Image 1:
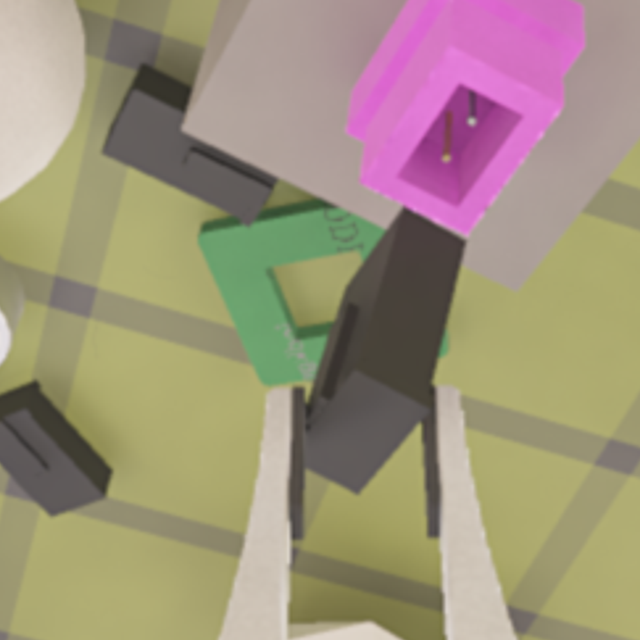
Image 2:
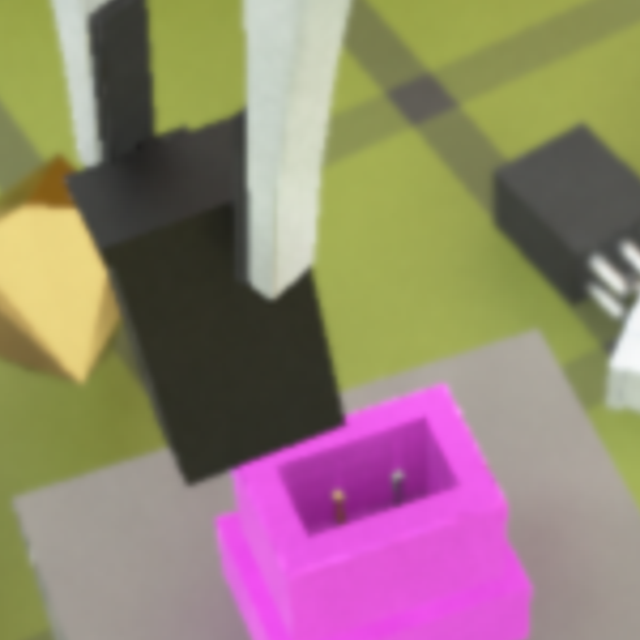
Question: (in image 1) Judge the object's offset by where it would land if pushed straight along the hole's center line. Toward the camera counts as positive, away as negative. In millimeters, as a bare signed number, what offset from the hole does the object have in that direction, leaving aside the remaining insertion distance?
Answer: -9

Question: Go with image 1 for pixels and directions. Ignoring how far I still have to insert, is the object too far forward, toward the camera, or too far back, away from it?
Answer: It's too far back.

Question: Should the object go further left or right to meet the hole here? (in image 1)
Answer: right

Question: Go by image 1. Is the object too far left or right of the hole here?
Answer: left

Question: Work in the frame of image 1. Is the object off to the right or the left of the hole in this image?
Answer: The left

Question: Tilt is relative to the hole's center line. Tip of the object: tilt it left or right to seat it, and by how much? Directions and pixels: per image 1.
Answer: Left by 7°

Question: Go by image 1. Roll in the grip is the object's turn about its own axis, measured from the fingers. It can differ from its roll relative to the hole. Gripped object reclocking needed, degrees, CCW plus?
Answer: +28°

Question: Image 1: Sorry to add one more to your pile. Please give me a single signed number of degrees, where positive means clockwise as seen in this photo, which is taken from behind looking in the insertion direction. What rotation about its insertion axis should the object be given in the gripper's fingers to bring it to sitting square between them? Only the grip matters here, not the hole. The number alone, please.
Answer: -28
